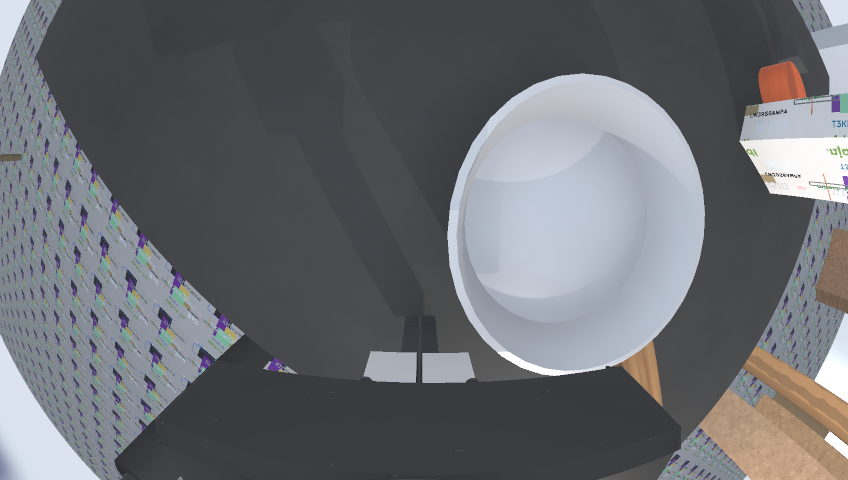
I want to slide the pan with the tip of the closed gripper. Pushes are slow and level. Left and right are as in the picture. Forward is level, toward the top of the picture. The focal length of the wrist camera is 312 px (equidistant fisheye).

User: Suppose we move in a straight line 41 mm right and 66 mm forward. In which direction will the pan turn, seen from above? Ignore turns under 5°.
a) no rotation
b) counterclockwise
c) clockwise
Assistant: c
